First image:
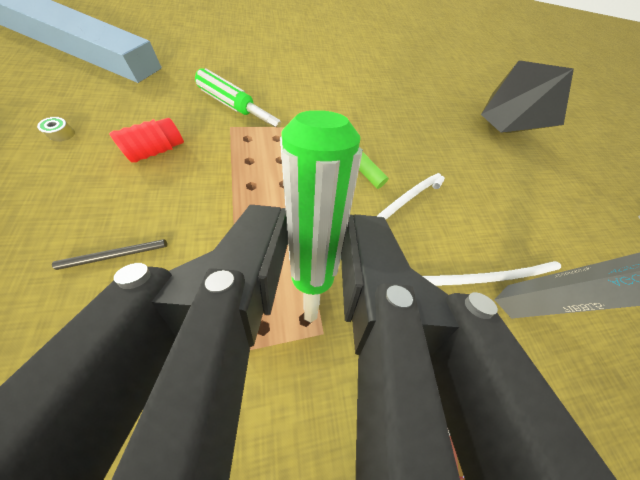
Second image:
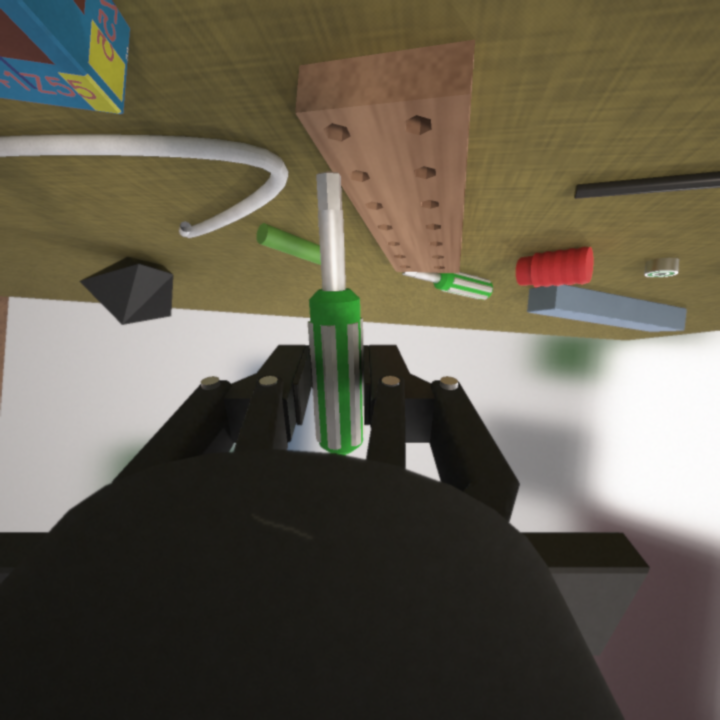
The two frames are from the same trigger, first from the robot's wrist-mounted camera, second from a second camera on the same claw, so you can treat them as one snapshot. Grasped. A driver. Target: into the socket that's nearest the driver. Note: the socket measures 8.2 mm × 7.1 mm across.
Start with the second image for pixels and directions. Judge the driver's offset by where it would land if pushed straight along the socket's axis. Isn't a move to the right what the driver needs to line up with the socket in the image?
Yes

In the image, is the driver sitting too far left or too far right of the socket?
Left

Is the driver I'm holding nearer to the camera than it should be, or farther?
It's farther than it should be.

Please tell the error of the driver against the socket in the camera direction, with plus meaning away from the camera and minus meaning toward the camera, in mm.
+1.3 mm

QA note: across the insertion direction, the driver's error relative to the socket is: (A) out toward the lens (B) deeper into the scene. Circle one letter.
B

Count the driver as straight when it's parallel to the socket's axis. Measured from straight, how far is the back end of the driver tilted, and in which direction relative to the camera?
17°, away from the camera

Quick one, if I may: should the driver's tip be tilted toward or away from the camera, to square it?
Away

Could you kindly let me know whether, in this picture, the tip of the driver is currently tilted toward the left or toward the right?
The tip is tilted toward the left.
